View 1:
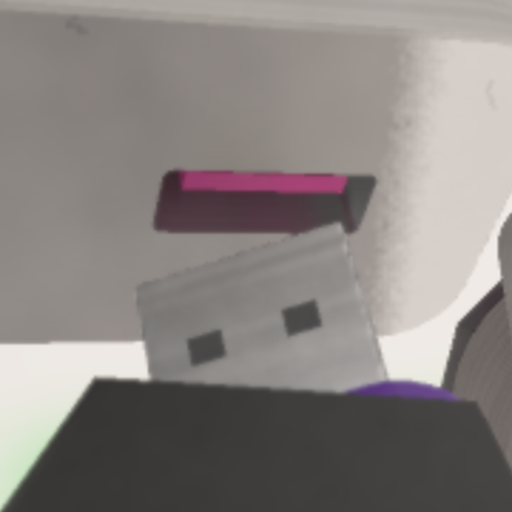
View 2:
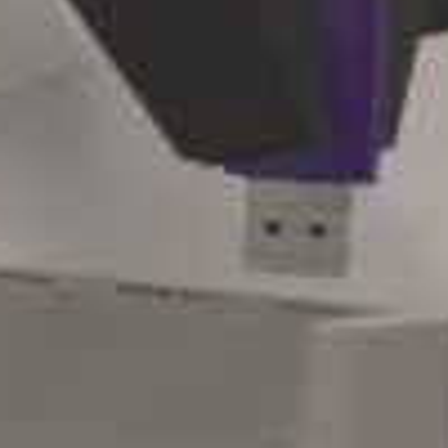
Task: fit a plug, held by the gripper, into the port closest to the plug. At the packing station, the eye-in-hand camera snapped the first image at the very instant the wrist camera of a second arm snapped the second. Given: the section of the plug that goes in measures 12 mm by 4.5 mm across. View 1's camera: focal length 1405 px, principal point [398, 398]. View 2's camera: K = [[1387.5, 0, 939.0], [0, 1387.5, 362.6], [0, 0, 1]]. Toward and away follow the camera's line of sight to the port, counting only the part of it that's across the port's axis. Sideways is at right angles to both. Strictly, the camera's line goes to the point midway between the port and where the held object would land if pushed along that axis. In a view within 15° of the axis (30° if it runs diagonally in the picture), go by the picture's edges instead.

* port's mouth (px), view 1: [265, 203]
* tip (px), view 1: [246, 274]
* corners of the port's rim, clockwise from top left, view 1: [164, 169], [379, 175], [356, 234], [150, 232]
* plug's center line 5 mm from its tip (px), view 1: [263, 345]
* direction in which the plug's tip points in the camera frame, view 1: [-0.23, -0.81, 0.53]
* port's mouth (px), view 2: [313, 310]
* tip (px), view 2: [298, 273]
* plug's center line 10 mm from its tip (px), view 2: [300, 196]
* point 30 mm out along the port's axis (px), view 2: [321, 77]
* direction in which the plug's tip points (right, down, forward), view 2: [-0.08, 0.99, 0.10]
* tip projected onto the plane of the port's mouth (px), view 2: [296, 309]
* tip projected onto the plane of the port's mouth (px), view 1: [232, 212]

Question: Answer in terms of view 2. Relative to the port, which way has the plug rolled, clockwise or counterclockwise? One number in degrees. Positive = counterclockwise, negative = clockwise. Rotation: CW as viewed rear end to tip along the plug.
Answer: 27.6

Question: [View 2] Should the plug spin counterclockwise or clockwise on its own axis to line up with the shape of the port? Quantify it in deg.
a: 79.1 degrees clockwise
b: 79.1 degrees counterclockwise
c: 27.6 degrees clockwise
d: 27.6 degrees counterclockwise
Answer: c

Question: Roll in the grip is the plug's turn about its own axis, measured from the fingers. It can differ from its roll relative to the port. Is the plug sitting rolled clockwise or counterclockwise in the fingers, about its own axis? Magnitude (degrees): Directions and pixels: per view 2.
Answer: 17.0 degrees counterclockwise

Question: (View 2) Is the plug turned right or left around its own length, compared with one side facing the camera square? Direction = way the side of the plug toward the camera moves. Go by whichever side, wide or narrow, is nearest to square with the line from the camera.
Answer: left

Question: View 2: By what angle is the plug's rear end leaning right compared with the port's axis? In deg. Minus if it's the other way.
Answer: 0.0

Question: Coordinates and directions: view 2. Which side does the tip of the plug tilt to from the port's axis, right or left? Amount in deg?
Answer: 0.0 degrees

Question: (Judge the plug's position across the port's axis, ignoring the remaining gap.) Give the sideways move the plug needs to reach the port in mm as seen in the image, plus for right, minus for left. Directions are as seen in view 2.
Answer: +1.9 mm

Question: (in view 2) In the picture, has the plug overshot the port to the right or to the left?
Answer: It has overshot to the left.

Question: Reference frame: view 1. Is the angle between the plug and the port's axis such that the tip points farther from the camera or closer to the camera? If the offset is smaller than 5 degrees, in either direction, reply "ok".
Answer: ok
